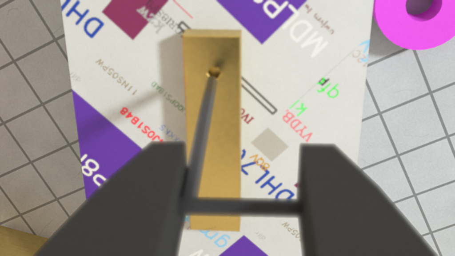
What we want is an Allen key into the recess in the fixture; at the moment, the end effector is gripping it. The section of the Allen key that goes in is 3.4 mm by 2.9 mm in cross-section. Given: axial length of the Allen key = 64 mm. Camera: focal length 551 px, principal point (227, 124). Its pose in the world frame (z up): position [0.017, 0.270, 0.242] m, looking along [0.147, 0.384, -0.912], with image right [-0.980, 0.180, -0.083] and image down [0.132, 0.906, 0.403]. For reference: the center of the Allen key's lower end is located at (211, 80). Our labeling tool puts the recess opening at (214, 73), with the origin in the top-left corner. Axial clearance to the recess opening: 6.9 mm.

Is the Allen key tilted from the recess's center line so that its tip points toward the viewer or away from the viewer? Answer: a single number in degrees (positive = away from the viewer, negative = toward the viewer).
-2

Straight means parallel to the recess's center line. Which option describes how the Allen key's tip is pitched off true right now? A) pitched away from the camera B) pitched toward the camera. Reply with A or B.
B

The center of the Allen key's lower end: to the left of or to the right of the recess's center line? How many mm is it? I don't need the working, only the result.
0 mm

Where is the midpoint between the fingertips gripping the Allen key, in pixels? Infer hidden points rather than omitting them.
(242, 170)

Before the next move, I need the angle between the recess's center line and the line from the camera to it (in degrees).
20°

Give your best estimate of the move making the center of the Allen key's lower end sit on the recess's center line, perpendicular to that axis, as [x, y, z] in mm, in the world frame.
[0.0, 0.0, 0.0]

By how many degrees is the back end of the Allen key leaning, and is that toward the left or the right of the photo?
3°, toward the right.

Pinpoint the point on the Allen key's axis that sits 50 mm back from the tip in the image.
(193, 172)

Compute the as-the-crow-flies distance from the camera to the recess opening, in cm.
16.6 cm

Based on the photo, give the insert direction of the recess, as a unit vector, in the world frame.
[0.00, 0.00, -1.00]

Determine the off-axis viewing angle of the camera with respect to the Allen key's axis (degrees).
23°

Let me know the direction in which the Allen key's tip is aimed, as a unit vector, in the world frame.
[0.03, -0.06, -1.00]

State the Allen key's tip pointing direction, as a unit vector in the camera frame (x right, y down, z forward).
[0.05, -0.45, 0.89]

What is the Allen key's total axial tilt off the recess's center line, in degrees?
4°
